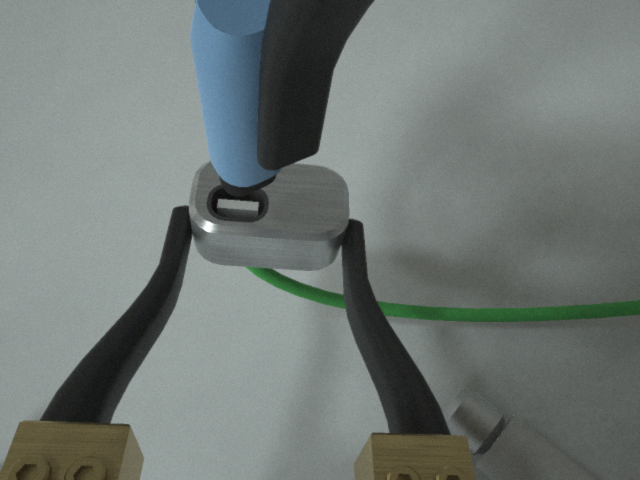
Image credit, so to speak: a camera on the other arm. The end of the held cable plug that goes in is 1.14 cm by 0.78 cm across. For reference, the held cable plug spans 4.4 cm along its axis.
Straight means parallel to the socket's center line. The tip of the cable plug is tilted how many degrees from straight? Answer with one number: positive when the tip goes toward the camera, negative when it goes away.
-9°

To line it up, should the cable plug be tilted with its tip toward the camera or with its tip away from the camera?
Tilt it 9° with its tip toward the camera.

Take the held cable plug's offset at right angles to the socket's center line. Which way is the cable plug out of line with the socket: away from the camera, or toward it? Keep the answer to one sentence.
It is out of line toward the camera.

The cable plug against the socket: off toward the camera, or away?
toward the camera

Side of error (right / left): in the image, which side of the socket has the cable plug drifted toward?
Right

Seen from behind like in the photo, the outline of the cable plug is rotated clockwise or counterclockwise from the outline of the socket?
counterclockwise

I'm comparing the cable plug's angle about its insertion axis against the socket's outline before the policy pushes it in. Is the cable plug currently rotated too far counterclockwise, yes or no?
Yes.
